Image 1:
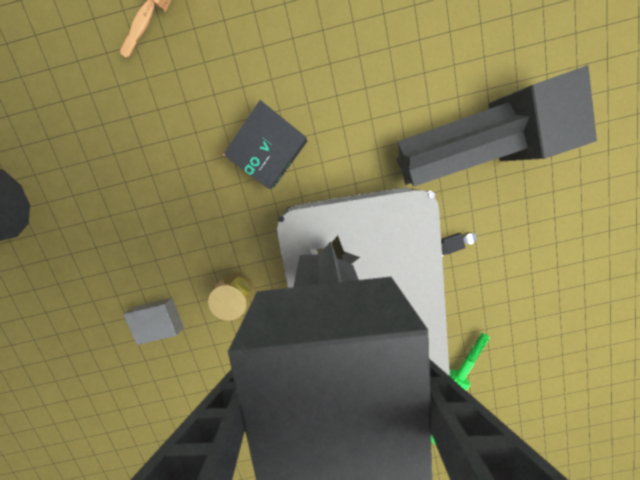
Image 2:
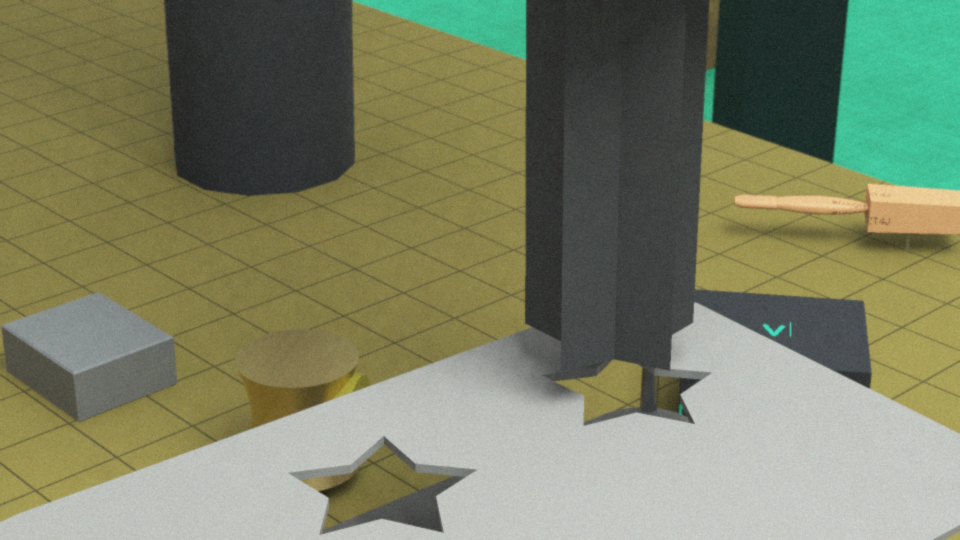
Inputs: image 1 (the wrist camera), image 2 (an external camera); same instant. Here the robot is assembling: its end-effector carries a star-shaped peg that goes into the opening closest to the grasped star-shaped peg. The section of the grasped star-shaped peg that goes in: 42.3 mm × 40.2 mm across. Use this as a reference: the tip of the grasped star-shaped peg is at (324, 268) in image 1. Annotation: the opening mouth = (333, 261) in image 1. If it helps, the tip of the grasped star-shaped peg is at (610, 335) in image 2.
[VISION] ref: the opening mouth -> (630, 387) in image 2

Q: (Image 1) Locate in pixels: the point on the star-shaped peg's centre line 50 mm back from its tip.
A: (327, 295)
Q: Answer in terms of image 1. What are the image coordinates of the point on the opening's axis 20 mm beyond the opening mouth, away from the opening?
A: (334, 269)
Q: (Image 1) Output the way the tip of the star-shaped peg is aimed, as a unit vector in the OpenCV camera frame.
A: [-0.01, -0.24, 0.97]
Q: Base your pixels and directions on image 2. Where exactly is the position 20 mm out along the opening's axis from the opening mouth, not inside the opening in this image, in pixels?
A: (633, 315)
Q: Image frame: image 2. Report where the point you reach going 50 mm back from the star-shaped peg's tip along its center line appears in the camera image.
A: (615, 148)
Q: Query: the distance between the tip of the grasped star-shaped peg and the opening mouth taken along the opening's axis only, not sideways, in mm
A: 11.6 mm
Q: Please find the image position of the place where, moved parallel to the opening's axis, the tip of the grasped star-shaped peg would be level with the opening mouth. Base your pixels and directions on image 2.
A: (609, 376)
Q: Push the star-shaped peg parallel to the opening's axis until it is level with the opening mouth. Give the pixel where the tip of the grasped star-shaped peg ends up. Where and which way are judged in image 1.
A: (324, 263)
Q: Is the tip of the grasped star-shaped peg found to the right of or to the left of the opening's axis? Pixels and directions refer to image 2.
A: left
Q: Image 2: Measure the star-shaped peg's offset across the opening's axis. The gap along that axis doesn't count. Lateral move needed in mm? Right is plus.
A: 5.4 mm
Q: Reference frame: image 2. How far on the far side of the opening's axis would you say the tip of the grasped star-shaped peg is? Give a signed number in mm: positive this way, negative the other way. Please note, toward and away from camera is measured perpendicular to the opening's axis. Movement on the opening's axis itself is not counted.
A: +4.9
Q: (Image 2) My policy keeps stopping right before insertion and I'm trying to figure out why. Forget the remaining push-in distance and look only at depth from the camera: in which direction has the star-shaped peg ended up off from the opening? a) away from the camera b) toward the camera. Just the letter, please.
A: a
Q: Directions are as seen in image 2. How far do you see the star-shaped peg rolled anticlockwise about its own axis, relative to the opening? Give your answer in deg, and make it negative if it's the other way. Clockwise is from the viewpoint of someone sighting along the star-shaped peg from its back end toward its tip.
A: -2
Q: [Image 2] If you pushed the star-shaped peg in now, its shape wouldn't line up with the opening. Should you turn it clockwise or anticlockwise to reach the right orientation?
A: Turn it anticlockwise.
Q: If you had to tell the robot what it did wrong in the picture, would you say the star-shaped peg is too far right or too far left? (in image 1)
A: I'd say it's too far left.
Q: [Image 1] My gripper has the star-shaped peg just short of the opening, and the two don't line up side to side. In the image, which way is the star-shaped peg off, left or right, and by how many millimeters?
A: Left, 7.2 mm
